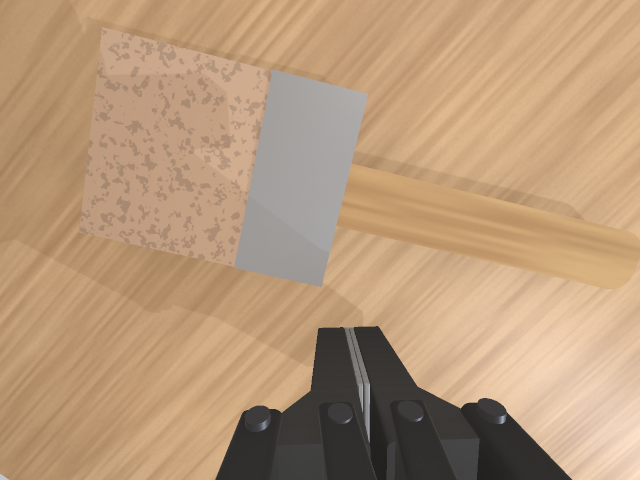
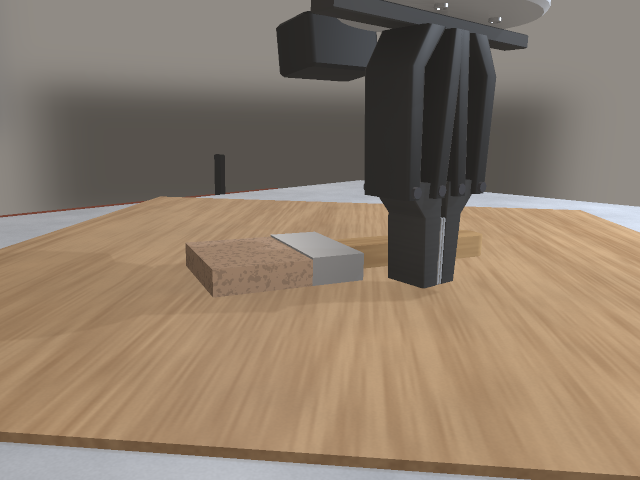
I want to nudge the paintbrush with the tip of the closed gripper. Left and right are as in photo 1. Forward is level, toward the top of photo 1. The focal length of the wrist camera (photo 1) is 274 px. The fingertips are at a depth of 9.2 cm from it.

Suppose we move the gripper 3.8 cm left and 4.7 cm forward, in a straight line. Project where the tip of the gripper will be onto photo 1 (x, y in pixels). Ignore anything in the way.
(229, 215)

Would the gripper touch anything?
Yes.

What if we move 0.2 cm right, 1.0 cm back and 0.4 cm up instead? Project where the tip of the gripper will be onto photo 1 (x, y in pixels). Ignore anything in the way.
(356, 390)

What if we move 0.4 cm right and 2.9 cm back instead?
(357, 430)

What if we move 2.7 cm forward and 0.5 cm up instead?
(352, 281)
